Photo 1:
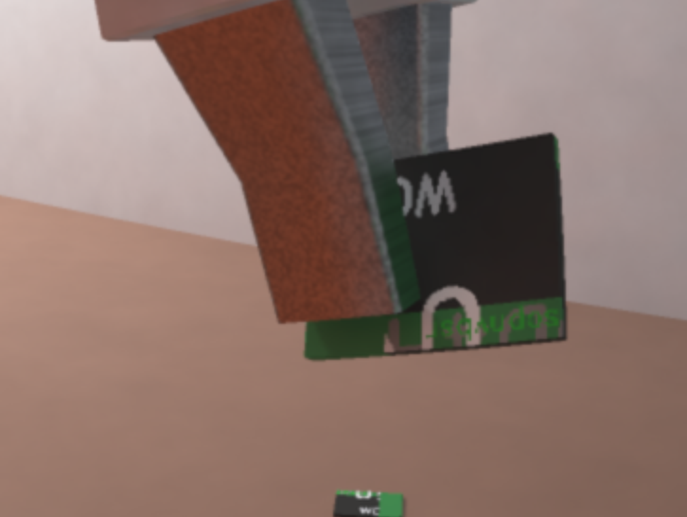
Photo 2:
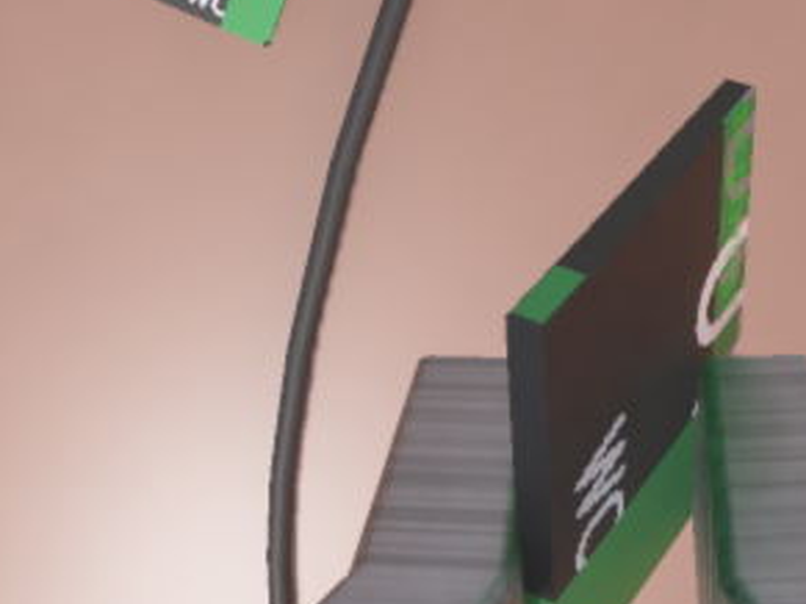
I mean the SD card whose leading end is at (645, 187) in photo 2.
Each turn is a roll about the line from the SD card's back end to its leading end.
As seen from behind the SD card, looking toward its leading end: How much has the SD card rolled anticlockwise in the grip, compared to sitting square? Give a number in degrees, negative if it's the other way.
29

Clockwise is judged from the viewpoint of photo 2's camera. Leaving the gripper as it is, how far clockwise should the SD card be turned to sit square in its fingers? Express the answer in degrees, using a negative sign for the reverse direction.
-29

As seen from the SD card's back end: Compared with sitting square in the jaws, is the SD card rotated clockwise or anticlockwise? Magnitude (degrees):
Anticlockwise, 29°

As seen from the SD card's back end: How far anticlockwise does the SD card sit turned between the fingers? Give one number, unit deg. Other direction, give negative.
29
